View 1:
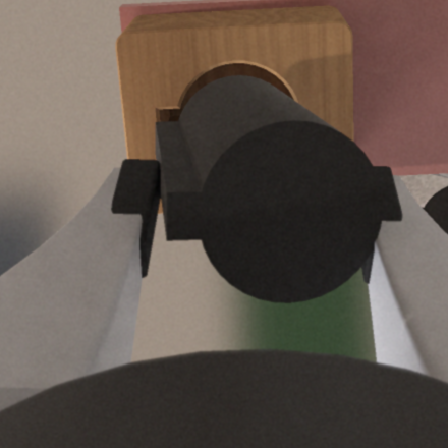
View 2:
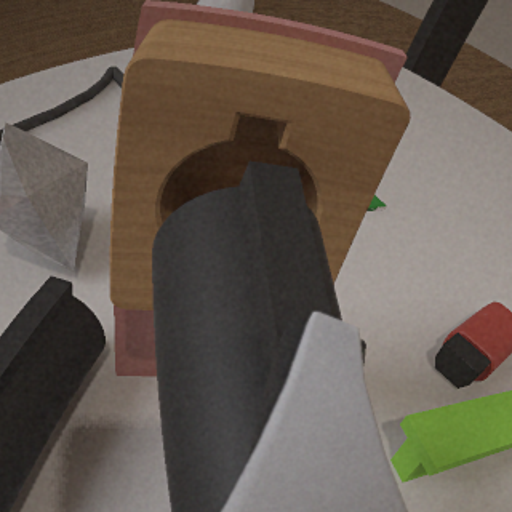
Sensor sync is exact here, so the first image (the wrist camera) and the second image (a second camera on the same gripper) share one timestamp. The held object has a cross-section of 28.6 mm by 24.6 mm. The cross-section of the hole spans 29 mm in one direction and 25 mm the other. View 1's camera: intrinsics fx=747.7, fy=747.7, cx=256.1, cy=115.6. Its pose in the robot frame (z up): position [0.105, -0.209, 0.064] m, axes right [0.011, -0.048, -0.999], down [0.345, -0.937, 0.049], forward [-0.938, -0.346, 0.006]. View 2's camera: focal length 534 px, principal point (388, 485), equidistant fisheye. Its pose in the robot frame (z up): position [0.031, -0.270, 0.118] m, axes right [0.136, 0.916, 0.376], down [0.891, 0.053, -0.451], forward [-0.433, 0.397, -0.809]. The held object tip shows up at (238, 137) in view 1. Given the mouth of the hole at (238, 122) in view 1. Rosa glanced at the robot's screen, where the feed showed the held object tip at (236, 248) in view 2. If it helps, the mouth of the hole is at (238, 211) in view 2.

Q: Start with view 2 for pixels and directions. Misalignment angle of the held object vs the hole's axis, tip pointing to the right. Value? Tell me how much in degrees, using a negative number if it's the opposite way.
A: -6

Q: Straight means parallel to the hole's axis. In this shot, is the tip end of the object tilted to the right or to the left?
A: It's tilted to the left.

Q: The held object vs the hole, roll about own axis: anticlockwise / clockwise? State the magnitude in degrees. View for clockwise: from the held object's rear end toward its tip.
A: Clockwise, 5°

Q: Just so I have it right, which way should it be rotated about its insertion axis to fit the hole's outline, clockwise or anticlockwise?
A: Anticlockwise

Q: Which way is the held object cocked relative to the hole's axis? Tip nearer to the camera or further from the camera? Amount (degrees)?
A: Nearer, 10°

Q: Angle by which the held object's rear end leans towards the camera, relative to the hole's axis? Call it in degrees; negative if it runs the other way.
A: -10

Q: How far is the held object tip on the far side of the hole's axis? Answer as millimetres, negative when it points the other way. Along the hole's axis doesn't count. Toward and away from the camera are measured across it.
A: 0.1
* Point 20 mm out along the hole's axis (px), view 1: (237, 155)
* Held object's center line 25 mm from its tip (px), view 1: (258, 166)
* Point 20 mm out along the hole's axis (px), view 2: (238, 296)
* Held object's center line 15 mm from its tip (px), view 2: (248, 333)
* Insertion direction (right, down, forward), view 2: [-0.18, -0.89, 0.41]
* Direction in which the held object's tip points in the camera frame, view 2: [-0.23, -0.95, 0.23]
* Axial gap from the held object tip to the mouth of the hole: 9.4 mm
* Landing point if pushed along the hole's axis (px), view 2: (237, 212)
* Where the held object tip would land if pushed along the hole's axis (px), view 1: (239, 122)

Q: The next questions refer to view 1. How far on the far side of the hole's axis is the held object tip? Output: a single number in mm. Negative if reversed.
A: 0.1
